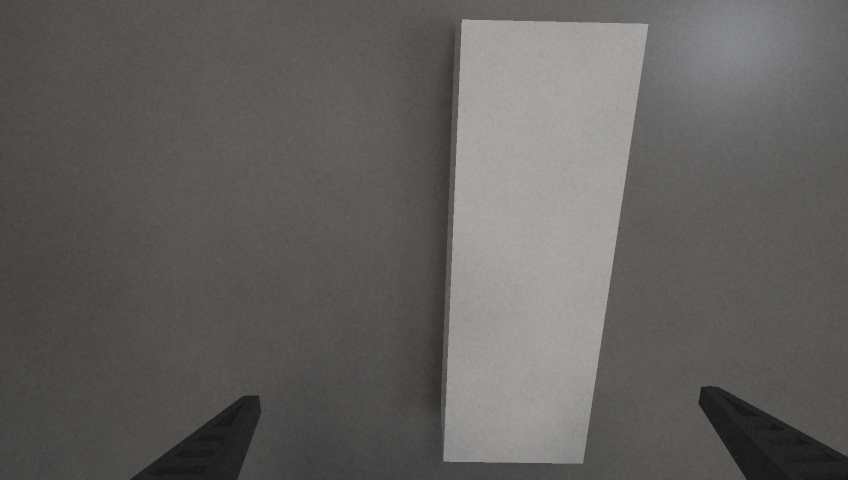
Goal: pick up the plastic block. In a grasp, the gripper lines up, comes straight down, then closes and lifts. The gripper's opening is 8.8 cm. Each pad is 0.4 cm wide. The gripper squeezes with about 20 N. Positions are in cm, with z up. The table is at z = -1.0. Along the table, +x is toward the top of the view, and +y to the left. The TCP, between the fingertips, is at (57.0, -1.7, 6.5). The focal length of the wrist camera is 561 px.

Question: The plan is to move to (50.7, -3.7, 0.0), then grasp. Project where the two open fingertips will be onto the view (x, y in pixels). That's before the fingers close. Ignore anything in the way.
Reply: (387, 439) and (640, 434)

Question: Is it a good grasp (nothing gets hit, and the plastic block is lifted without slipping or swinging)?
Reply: No.
